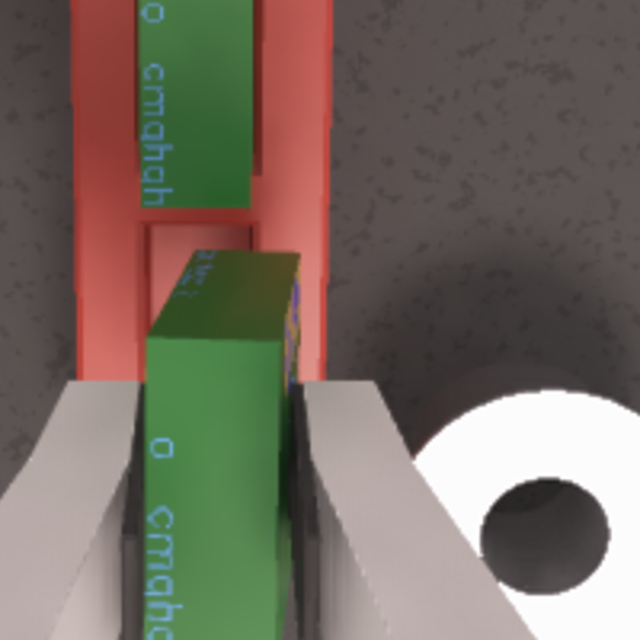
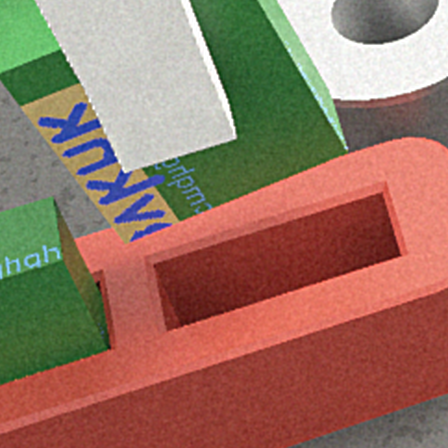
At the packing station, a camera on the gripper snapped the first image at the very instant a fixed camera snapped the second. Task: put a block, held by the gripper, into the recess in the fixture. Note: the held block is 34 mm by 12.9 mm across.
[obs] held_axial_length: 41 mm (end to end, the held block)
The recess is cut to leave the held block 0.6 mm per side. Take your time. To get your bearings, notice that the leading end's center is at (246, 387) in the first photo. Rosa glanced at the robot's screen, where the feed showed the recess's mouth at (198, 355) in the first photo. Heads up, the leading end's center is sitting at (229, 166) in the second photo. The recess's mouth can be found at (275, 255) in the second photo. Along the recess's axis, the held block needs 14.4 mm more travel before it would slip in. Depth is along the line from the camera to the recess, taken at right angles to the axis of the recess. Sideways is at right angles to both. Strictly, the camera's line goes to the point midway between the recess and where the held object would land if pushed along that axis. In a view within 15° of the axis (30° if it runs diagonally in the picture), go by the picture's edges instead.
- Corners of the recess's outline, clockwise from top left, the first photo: (144, 227), (253, 228), (250, 477), (145, 477)
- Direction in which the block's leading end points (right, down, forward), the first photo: [0.09, -0.09, 0.99]
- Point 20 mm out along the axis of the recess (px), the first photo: (195, 421)
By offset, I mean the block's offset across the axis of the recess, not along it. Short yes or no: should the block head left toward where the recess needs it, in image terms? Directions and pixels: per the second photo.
No
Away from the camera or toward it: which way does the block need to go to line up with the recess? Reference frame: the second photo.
toward
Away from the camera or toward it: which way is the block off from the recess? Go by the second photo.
away
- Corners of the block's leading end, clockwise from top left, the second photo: (111, 178), (329, 89), (348, 153), (125, 244)
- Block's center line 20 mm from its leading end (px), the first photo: (231, 440)
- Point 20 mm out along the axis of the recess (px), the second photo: (239, 164)
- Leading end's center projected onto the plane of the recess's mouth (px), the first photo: (245, 341)
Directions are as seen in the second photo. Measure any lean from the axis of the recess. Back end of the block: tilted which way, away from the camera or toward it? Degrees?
Toward the camera, 5°
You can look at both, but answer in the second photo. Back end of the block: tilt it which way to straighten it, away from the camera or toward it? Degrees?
Away from the camera, 5°
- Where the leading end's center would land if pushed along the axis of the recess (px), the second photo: (255, 231)
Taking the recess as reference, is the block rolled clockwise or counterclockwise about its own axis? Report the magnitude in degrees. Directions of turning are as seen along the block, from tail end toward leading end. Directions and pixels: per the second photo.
0°
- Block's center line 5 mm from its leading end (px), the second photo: (216, 146)
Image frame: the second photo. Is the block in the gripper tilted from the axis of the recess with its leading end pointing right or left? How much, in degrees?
8° right
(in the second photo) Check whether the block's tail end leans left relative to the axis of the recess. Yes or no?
Yes
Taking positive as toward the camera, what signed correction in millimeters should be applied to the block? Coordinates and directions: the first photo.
-2.0 mm
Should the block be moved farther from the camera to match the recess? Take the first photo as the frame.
Yes
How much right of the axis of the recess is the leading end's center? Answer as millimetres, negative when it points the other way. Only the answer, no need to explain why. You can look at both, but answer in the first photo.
6.1
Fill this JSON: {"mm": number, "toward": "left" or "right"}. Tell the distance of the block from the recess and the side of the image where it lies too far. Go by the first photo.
{"mm": 6.1, "toward": "right"}
